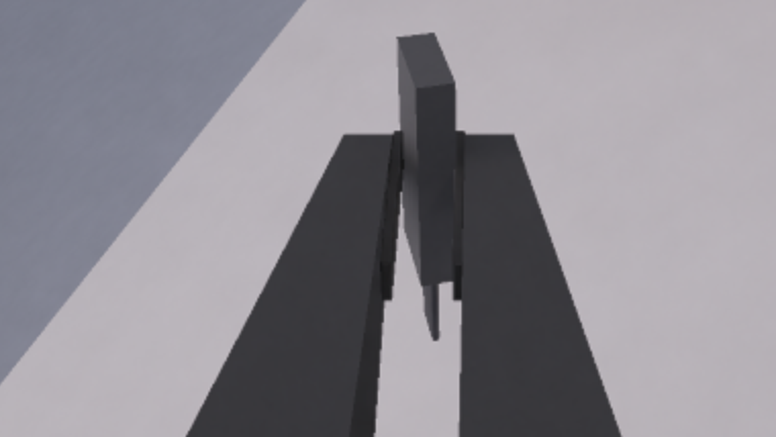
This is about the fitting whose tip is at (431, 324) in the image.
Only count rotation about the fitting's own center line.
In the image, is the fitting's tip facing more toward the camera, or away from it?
away

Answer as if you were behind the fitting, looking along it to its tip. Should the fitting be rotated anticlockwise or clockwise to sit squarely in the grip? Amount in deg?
14° clockwise
